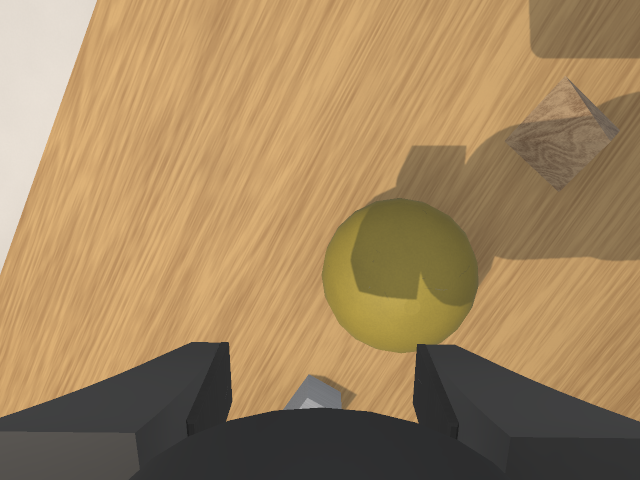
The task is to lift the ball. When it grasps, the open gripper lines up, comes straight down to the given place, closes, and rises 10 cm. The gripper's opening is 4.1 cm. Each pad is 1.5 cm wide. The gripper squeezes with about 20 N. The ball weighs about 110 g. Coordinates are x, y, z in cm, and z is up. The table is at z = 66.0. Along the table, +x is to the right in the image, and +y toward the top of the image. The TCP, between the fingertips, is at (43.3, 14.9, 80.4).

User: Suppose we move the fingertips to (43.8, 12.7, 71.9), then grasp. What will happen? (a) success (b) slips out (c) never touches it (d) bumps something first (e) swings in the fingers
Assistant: d
